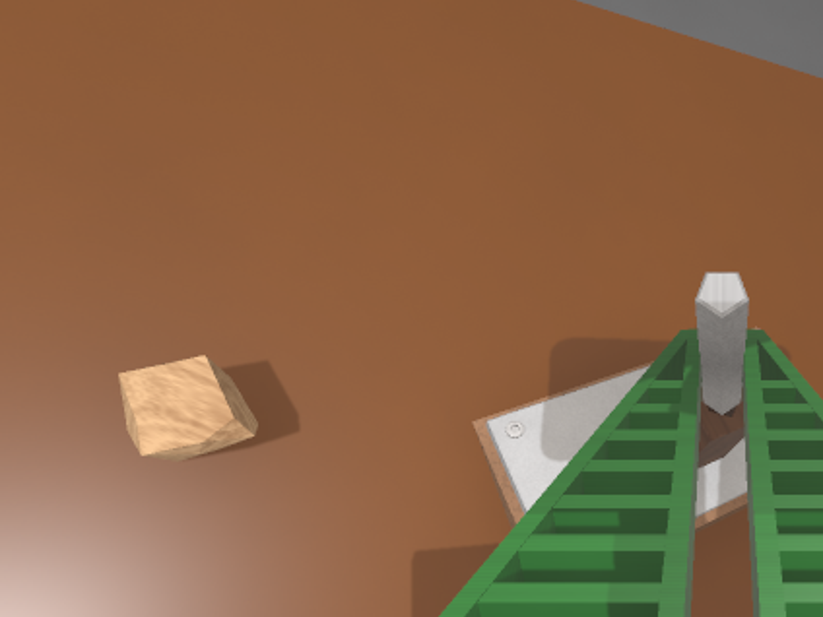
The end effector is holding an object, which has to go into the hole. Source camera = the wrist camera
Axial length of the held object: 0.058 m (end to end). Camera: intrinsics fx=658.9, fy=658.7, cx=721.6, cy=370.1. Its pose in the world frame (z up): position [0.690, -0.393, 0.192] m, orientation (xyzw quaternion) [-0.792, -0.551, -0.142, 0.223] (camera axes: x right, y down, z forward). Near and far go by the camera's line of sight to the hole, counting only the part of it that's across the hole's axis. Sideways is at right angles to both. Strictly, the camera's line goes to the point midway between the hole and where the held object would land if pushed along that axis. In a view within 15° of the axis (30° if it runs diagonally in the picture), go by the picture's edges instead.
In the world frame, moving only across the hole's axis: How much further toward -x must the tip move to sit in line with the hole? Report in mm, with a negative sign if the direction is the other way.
0.0
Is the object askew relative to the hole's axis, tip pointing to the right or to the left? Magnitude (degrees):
12 degrees right
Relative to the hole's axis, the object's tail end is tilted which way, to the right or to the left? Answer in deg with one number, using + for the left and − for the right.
12
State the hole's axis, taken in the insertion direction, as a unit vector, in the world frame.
[0.28, 0.00, -0.96]
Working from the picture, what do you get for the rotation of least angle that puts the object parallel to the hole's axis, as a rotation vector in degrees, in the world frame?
[-21, 4, -6]
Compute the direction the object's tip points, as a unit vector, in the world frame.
[0.32, 0.37, -0.87]
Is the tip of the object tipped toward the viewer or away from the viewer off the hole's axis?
away
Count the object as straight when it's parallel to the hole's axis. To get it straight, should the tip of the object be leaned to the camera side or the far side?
Lean it 18° to the camera side.
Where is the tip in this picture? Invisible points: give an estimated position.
(722, 397)
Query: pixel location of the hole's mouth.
(721, 399)
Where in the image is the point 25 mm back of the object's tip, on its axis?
(722, 360)
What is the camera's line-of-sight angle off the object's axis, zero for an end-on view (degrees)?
19
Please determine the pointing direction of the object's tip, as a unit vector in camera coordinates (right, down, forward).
[0.00, 0.36, 0.93]
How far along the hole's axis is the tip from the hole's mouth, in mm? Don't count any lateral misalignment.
1.8 mm
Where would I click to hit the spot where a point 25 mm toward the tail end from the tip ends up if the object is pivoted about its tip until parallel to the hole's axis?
(760, 351)
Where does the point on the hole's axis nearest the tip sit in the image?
(724, 396)
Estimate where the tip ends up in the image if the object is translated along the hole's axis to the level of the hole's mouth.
(719, 400)
